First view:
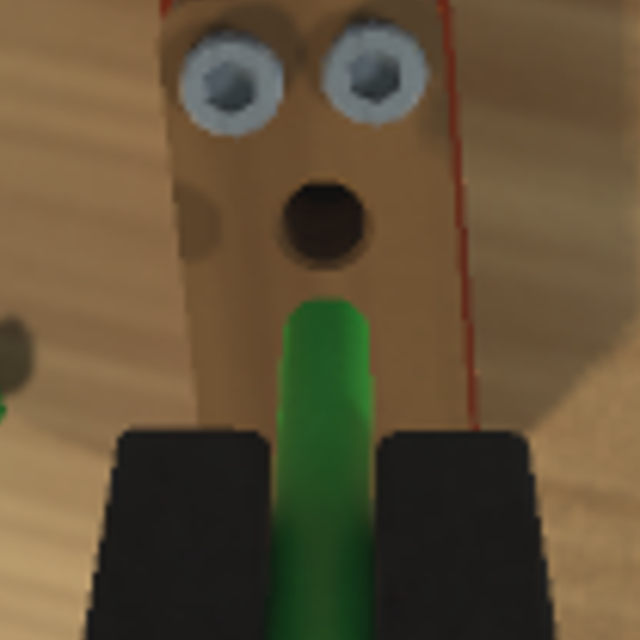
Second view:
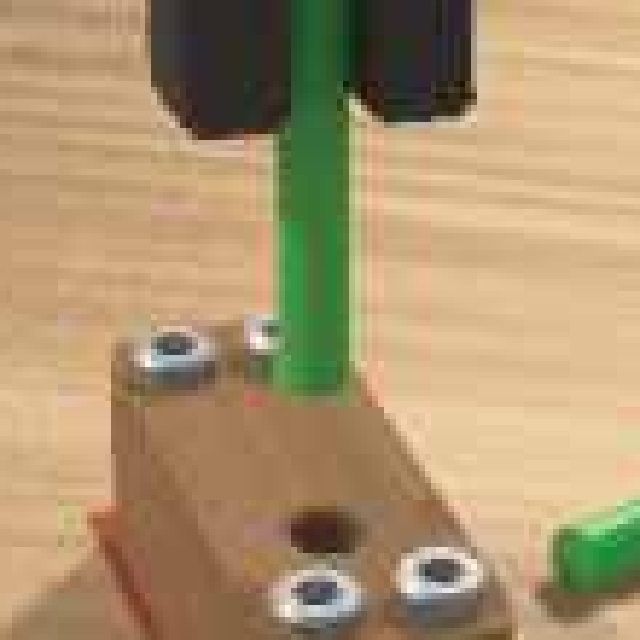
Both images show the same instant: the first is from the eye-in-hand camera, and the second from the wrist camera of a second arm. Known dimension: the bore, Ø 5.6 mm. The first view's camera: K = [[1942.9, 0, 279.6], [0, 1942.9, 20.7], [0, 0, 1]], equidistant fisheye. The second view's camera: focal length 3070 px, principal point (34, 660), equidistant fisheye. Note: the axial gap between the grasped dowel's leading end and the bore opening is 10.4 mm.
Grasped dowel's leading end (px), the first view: (326, 335)
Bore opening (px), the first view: (323, 223)
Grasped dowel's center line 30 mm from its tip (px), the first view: (320, 618)
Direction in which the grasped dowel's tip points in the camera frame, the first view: [0.03, -0.30, 0.95]
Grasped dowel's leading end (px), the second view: (313, 380)
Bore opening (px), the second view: (326, 529)
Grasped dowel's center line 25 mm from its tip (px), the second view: (311, 53)
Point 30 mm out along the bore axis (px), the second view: (334, 162)
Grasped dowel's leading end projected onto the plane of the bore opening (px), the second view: (311, 501)
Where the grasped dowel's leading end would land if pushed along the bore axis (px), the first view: (327, 279)
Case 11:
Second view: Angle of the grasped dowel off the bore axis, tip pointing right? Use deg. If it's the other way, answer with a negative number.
1.2
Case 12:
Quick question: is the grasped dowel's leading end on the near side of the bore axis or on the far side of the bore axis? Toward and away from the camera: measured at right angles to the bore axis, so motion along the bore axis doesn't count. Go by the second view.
Far side
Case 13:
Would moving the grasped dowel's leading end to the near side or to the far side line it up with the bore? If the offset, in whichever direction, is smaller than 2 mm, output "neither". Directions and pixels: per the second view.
Near side
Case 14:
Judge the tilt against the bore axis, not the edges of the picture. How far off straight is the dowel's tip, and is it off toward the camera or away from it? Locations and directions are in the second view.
5.6°, toward the camera
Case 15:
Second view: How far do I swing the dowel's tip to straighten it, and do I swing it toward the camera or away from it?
5.6°, away from the camera
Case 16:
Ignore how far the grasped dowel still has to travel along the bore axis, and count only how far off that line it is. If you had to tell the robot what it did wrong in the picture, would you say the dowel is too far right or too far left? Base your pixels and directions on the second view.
I'd say it's too far left.
